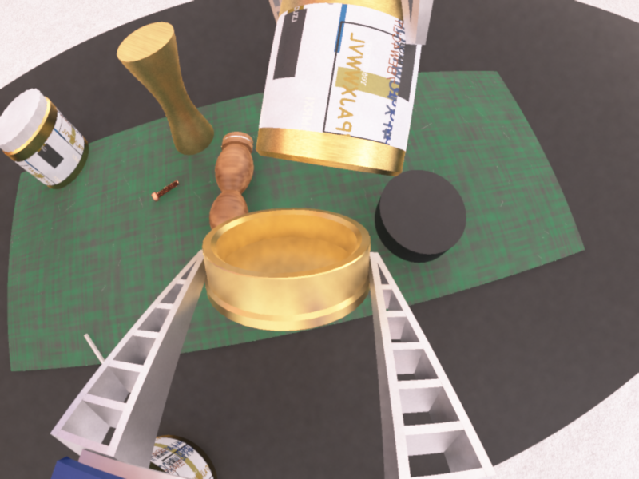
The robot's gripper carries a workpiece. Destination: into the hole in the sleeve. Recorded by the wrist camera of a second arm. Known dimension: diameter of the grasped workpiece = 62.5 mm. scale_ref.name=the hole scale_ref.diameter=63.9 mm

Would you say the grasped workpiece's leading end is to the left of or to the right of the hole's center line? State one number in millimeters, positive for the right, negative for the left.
19.0
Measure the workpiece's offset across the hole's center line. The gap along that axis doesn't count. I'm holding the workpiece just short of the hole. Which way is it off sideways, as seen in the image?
Right.
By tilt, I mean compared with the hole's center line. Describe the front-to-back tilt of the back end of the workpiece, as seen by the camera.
Leaning away from the camera
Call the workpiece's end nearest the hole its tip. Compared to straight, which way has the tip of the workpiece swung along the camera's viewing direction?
Toward the camera
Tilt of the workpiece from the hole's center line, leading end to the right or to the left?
Left
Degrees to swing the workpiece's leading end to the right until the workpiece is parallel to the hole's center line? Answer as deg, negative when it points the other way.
9
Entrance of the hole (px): [285, 234]
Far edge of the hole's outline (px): [288, 211]
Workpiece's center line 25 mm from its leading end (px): [337, 107]
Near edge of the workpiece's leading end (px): [336, 167]
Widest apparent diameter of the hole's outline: 142 px
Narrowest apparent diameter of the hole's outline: 59 px
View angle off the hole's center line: 66°
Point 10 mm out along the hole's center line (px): [284, 213]
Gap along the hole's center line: 31.0 mm
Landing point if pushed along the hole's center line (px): [327, 230]
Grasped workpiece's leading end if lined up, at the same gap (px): [283, 166]
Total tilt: 13°
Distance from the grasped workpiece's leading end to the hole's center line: 19.4 mm
